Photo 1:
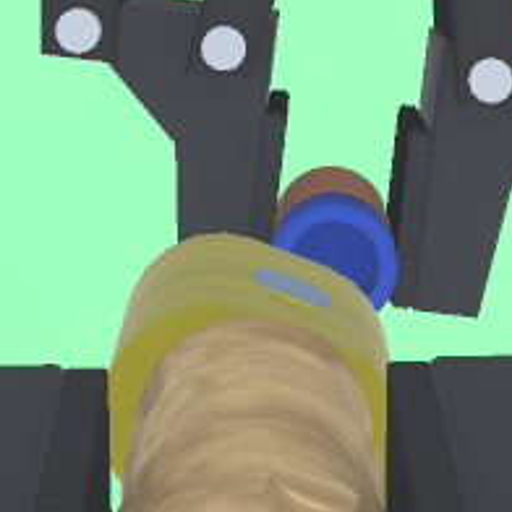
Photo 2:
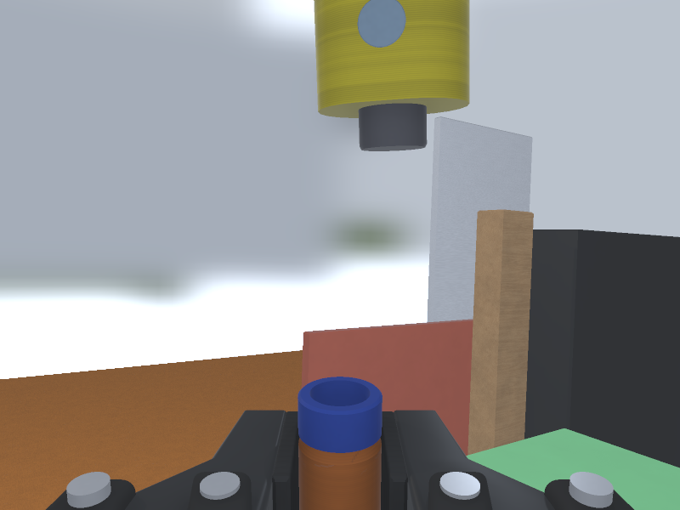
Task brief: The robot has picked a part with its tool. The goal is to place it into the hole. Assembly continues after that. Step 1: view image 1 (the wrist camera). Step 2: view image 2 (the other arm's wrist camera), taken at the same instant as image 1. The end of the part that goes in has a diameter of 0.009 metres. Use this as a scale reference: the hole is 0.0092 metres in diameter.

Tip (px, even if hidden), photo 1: (255, 319)
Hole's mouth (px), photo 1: (334, 266)
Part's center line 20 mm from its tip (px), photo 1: (254, 415)
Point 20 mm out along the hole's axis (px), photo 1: (337, 318)
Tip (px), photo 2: (393, 148)
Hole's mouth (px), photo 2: (340, 392)
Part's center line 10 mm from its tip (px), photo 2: (391, 71)
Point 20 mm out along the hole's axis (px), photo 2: (340, 263)
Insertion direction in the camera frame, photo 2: [0.00, 0.99, 0.17]
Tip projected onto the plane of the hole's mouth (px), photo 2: (388, 402)
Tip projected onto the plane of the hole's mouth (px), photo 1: (267, 225)
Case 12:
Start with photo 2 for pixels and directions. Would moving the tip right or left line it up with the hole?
Left
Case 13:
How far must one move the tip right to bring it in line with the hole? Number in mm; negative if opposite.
-7.3
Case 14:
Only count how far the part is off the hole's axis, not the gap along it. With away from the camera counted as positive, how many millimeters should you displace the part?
3.0 mm
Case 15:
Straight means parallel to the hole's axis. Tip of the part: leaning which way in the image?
Right
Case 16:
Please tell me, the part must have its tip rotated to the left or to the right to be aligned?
To the left.
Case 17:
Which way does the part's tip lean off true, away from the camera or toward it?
Toward
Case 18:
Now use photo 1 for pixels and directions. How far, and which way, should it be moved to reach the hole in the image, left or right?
6.7 mm right
